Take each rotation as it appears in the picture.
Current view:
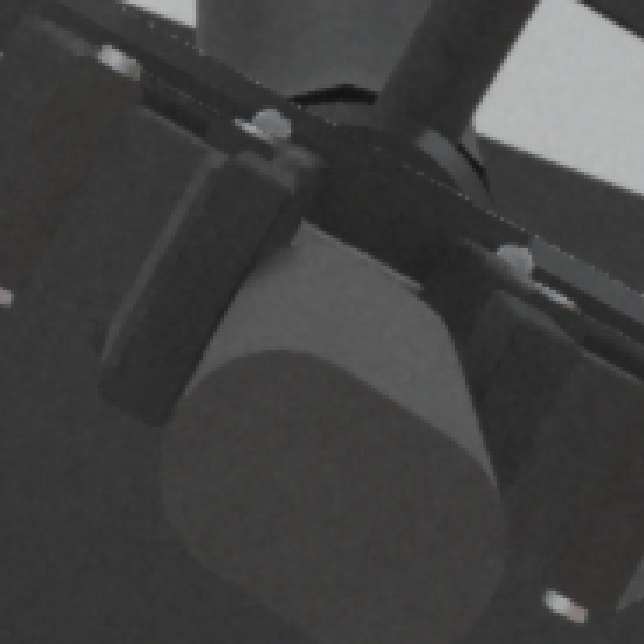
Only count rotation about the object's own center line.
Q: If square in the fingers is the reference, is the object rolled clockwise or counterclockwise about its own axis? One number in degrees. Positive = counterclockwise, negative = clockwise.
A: -3.8
